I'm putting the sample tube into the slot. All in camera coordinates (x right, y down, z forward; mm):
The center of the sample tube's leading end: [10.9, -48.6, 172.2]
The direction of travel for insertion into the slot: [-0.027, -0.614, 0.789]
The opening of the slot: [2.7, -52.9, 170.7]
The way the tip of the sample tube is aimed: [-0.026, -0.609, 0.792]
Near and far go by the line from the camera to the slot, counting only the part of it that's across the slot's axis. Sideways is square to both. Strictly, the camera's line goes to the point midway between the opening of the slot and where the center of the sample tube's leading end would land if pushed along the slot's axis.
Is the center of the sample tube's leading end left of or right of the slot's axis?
right

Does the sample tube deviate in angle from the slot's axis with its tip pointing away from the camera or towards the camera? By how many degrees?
away, 0.3°

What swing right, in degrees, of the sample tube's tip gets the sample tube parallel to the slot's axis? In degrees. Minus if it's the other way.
0.0

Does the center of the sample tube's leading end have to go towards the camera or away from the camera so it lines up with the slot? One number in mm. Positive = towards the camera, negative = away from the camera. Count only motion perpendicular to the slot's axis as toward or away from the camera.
6
